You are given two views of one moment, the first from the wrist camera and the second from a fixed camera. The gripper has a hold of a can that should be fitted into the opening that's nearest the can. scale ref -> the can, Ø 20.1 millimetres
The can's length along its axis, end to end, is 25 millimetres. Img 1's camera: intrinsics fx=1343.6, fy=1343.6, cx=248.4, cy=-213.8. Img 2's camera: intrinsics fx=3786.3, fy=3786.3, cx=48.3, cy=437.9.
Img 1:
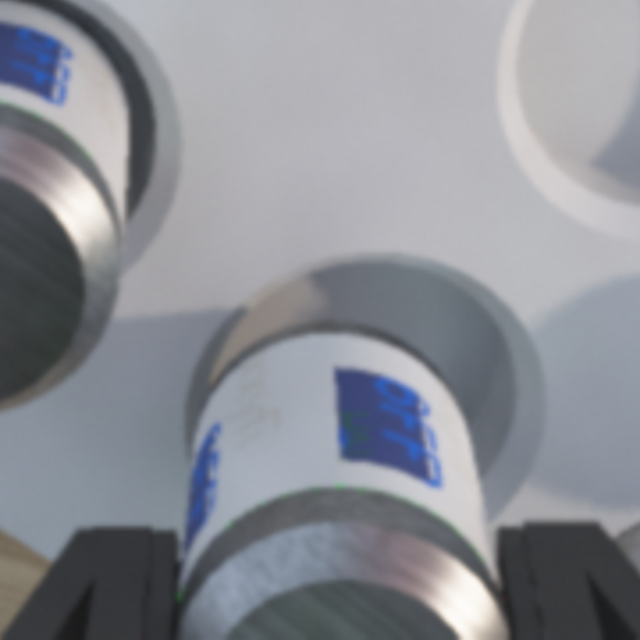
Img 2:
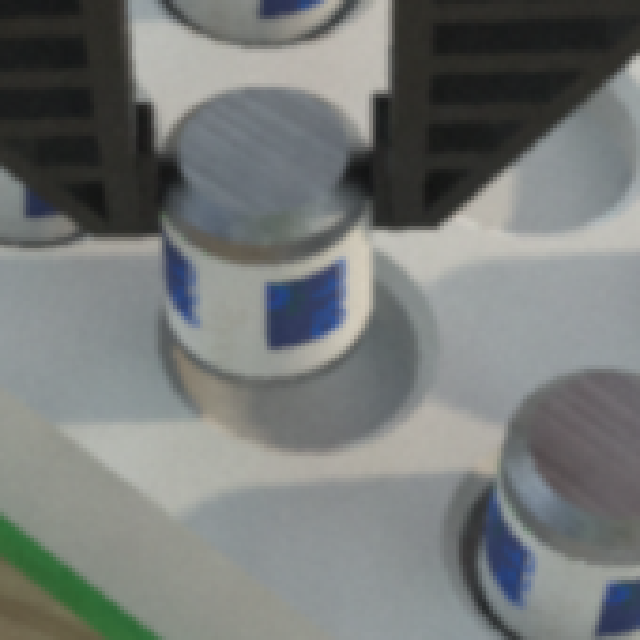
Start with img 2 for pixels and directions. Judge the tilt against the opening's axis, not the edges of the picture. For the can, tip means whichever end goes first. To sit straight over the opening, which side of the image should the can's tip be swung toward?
Left

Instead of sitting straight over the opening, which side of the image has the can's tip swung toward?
Right

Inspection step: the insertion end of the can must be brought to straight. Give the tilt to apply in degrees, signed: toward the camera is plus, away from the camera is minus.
-3°
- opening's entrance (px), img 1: (366, 418)
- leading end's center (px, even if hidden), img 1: (330, 430)
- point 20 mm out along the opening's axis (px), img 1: (414, 629)
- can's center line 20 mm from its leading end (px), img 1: (340, 633)
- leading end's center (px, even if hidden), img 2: (269, 322)
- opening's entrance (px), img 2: (298, 338)
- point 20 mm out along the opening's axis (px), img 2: (314, 216)
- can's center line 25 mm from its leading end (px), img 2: (263, 152)
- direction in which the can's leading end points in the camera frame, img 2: [0.07, 0.61, 0.79]
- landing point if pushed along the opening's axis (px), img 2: (267, 333)
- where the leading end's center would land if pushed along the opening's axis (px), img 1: (327, 414)

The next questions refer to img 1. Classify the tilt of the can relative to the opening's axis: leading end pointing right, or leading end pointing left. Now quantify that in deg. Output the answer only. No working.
right, 4°

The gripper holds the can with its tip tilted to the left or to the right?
The tip is tilted to the right.
